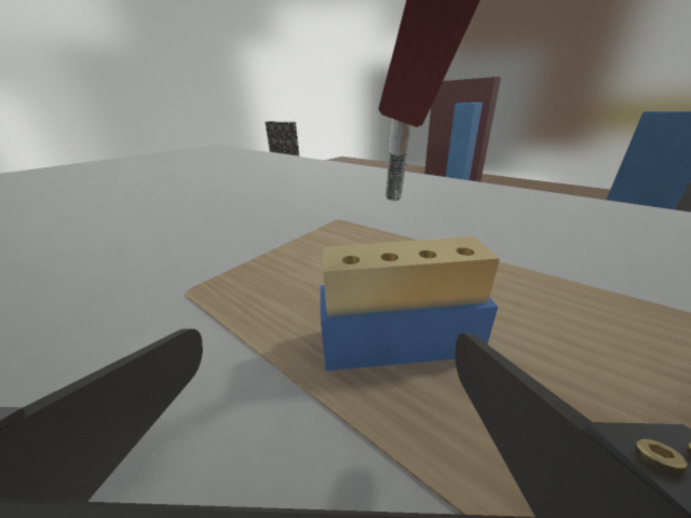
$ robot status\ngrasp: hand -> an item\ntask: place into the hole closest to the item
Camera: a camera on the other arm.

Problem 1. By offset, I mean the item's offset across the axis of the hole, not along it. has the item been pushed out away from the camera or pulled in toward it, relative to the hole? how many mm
pushed out away from the camera, 3.6 mm

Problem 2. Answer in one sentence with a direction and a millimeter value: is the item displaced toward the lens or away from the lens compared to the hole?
It is displaced 3.6 mm away from the lens.

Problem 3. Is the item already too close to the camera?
No

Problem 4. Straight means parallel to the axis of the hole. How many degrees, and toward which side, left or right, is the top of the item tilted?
3 degrees, right

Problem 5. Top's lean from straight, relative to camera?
14° toward the camera.
